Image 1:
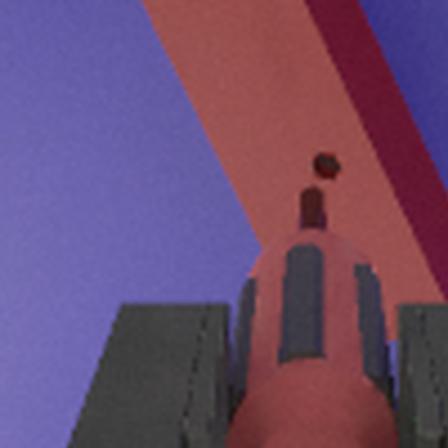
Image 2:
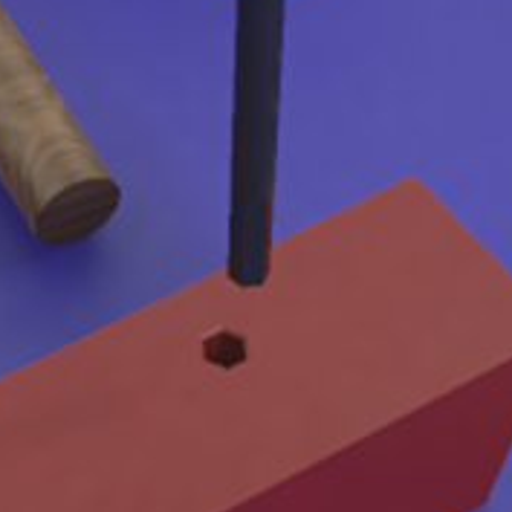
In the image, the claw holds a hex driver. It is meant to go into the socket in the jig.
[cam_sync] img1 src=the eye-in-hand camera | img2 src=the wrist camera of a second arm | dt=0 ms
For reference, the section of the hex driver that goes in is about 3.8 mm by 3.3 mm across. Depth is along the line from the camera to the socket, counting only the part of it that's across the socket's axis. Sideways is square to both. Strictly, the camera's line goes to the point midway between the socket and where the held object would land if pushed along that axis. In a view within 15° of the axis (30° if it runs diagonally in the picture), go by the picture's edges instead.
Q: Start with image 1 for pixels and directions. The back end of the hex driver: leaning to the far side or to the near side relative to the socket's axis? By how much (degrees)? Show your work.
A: Tip at (313, 197)
50 mm back along its center line: (312, 342)
If it were straight, that would be at (224, 368)
The difference has a component of 59.8 px to the near side
At about 8.73 px/mm, that's 59.8 / 8.73 = 6.8 mm
Its back end leans asin(6.8 / 50) = 8° that way, so its tip points to the far side
Final answer: 8 degrees to the near side

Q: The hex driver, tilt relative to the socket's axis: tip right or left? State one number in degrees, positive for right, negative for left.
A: -8

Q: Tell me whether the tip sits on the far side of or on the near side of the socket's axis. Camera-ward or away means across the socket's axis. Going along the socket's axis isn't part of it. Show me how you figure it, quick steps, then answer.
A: Image 1: tip at (313, 197), socket at (325, 167)
Image 2: tip at (248, 276), socket at (224, 347)
Let g be the gap along the axis, d the offset away from image 1's camera, and s the offset to the right in image 1
s ≈ 0.4 mm
In image 1 it looks 4.5 mm out along the axis: 0.37 g + 0.93 d = 4.5
In image 2 it looks 6.5 mm out along the axis: 0.6 g - 0.09 d + 0.8 s = 6.5
Solving: g = 10.4 mm, d = 0.7 mm
Final answer: Far side

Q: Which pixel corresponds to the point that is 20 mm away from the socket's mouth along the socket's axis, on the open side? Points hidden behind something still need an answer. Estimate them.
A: (299, 217)

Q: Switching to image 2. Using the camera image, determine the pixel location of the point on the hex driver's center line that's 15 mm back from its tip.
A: (254, 141)

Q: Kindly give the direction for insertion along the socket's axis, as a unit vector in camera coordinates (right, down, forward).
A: [0.01, 0.58, 0.82]

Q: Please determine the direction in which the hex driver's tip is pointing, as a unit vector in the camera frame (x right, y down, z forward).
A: [0.09, 0.71, 0.70]

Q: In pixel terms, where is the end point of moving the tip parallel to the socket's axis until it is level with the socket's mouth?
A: (233, 346)

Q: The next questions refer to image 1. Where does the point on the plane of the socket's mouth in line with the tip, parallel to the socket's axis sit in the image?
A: (326, 172)
